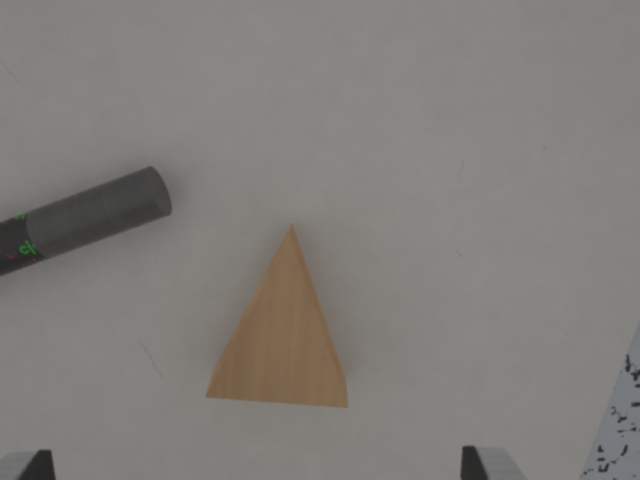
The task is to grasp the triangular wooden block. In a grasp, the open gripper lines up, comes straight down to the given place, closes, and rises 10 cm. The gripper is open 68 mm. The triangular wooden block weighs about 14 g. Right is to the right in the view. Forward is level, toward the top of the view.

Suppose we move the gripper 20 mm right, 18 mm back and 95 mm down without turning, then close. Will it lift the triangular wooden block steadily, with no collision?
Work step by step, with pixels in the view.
Open fingertips: (241, 322) and (450, 320)
Their height above the table: 11 mm
Way in: a finger hits the triangular wooden block at (237, 340).
Answer: No.

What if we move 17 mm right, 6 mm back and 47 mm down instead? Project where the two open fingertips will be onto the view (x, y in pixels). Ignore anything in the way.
(206, 357) and (484, 355)

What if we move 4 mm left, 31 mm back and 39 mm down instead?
(121, 467) and (400, 464)
